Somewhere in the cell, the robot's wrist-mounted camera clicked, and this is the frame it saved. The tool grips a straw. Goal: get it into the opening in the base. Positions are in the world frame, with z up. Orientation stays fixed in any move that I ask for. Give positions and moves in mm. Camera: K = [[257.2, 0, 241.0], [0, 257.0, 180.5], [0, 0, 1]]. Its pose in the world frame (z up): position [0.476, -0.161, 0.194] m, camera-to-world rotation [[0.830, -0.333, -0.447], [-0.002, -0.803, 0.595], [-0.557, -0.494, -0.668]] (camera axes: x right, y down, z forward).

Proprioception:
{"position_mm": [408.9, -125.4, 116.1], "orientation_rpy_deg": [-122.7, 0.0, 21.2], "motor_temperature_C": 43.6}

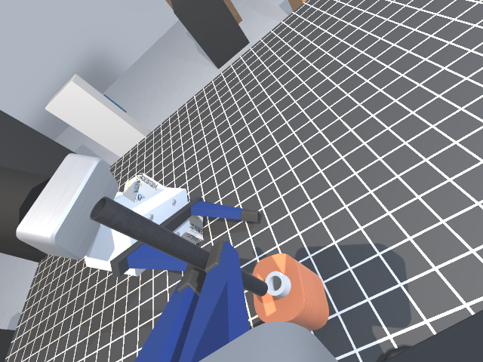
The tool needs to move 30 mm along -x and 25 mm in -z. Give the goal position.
[378.9, -125.4, 91.1]
